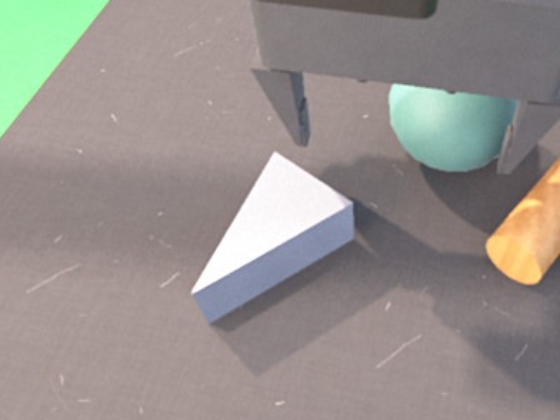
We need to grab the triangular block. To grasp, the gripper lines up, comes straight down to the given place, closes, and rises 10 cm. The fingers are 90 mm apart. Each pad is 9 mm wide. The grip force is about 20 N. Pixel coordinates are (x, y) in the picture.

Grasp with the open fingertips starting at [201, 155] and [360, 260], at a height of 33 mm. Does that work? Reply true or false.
false
